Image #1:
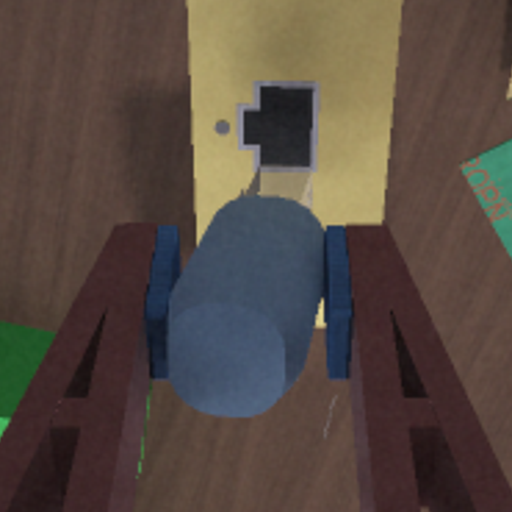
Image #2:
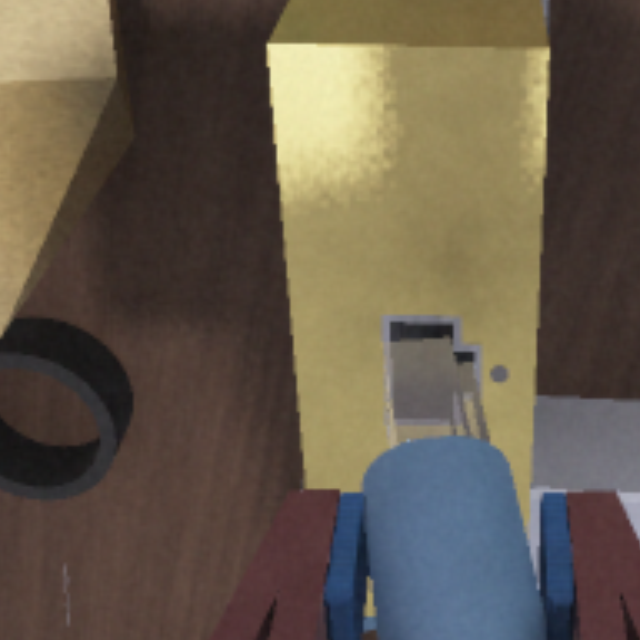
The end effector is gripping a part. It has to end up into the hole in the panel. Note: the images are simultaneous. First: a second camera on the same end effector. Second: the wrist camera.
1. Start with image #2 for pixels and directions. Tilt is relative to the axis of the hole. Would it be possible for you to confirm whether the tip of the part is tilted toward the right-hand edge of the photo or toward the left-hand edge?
It is tilted toward the left-hand edge.
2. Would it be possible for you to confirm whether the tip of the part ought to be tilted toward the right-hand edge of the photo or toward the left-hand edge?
It ought to be tilted toward the right-hand edge.
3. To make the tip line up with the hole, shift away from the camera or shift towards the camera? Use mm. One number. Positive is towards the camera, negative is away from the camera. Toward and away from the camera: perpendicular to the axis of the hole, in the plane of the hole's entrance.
-5.0
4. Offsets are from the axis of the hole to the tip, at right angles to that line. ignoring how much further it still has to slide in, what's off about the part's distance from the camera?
it's too close
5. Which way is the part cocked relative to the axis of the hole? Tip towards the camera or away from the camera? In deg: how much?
11° towards
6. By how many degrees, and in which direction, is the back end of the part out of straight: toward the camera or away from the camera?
11°, away from the camera
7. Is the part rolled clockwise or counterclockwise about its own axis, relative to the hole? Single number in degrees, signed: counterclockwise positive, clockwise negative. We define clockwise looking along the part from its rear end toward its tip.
+1
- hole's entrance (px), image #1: [286, 127]
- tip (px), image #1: [286, 208]
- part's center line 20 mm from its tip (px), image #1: [260, 273]
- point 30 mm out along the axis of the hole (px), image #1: [288, 261]
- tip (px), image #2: [417, 384]
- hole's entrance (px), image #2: [422, 372]
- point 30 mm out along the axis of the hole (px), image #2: [410, 532]
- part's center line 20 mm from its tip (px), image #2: [443, 531]
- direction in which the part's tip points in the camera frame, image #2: [-0.16, -0.74, 0.65]
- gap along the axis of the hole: 11.8 mm
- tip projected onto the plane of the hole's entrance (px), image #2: [422, 330]
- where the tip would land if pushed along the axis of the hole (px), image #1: [285, 160]
